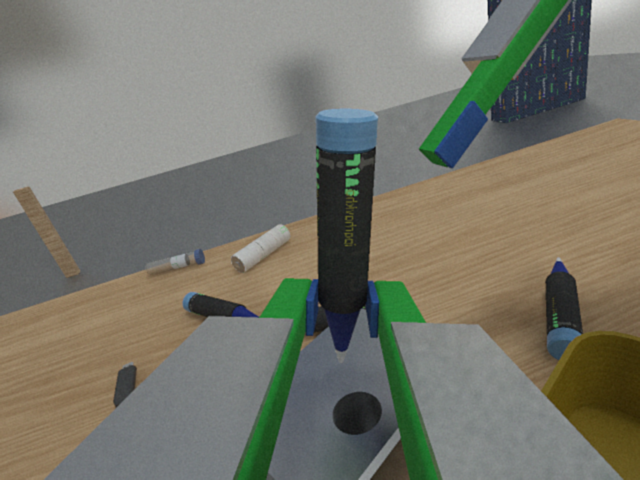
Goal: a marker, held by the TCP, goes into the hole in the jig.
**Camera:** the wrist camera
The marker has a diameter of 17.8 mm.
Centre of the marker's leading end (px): (341, 361)
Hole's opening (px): (356, 412)
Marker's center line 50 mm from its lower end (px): (343, 253)
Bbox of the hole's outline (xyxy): [332, 391, 381, 434]
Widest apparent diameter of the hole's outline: 50 px
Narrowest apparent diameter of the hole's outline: 42 px
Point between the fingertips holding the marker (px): (342, 295)
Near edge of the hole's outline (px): (362, 433)
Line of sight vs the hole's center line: 40°
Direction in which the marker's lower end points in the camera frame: [0.00, 0.88, 0.47]

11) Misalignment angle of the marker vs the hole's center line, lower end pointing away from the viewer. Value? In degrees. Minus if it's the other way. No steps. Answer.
4

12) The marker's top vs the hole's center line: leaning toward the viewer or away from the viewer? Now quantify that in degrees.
Toward, 4°

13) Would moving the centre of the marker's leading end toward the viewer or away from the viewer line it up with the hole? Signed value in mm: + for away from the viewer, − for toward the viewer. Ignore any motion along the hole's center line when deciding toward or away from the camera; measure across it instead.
-17.4

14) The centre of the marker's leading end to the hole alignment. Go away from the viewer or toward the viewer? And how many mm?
Toward, 17.4 mm
